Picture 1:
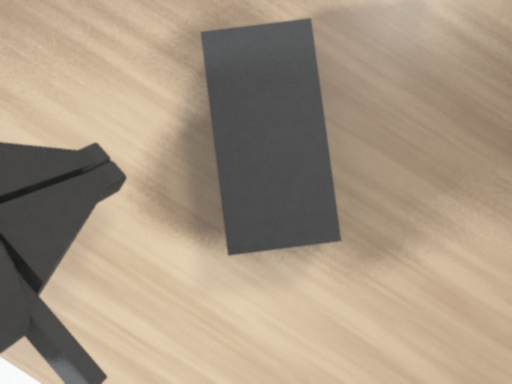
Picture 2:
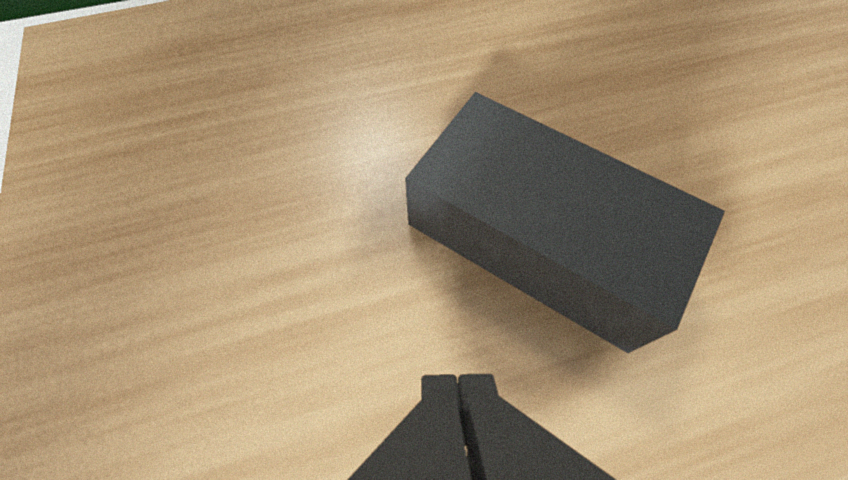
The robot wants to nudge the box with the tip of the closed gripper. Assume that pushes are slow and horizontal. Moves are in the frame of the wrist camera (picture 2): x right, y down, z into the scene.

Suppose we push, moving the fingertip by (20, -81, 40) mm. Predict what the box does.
It slides, and turns clockwise by about 45° (seen from above).
